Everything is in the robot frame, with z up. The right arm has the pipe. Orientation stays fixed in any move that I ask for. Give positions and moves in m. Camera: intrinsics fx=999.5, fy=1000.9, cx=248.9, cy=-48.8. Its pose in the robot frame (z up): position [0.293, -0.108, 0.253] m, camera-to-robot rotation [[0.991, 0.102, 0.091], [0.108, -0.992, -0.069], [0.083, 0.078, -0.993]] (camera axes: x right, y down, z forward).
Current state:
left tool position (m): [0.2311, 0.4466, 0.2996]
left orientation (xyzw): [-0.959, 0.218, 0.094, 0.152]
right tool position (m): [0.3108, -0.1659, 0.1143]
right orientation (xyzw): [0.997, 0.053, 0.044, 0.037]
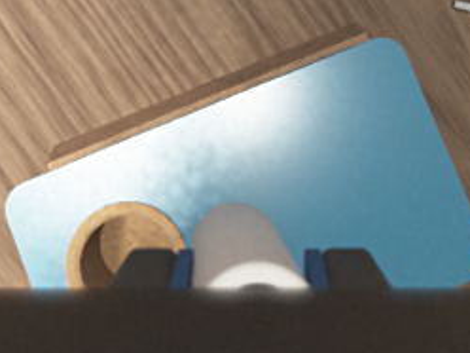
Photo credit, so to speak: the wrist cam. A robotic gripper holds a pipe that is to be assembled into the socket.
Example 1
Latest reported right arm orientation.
[0.997, 0.053, 0.044, 0.037]
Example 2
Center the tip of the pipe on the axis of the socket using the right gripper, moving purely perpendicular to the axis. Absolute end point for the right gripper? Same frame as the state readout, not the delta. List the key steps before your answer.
Now at [0.3108, -0.1659, 0.1143]
Move by [-0.0183, -0.0055, -0.0009]
x: 0.3108 - 0.0183 = 0.2925
y: -0.1659 - 0.0055 = -0.1714
z: 0.1143 - 0.0009 = 0.1134
So: [0.2925, -0.1714, 0.1134]
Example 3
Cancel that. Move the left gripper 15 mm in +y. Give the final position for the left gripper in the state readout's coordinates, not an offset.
[0.2311, 0.4616, 0.2996]
